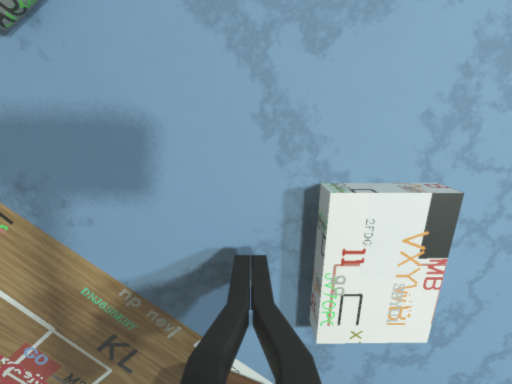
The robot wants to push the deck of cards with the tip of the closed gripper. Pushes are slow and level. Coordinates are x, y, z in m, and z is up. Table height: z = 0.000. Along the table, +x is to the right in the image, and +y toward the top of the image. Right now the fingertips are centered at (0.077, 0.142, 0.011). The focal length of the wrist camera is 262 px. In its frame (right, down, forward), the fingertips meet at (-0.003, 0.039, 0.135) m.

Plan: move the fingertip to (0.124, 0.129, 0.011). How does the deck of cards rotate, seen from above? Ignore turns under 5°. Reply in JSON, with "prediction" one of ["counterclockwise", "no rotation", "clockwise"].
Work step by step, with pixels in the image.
The push goes from (250, 267) to (338, 287).
In the image, it goes mostly right.
The center of mass is at (375, 265). Projected to the push's height, it's at (378, 268).
The push's line passes below the center of mass.
Pushing right, below the center of mass, turns it counterclockwise.
Answer: {"prediction": "counterclockwise"}

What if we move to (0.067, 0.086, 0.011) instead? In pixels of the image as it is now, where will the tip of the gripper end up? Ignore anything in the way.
(233, 352)

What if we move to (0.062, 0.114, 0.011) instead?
(223, 312)

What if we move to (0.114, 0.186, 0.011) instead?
(328, 184)

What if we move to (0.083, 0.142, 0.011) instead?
(261, 267)

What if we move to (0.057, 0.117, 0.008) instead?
(213, 304)

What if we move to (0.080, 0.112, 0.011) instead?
(255, 315)
